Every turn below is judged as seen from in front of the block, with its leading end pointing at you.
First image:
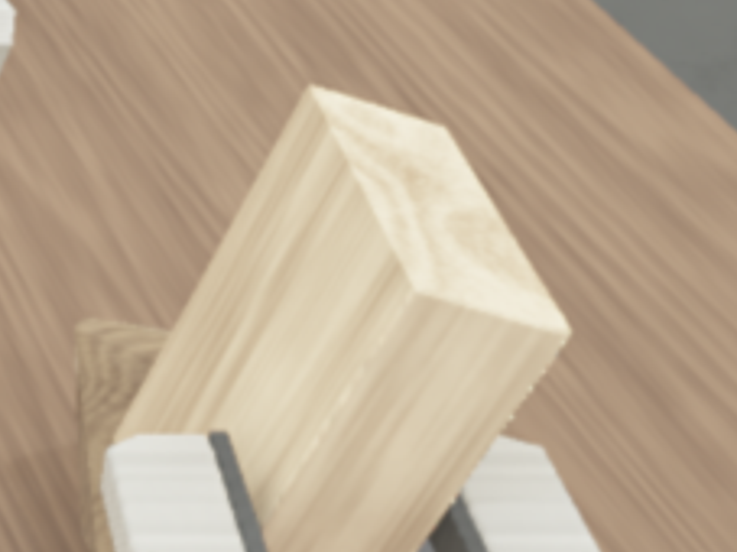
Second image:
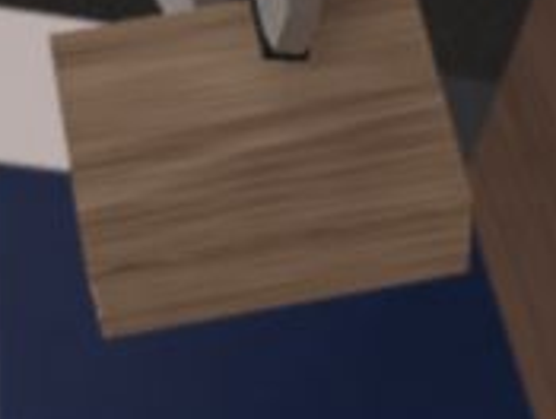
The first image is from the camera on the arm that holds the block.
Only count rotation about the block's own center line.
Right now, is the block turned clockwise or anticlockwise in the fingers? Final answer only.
anticlockwise
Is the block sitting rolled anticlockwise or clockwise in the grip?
anticlockwise
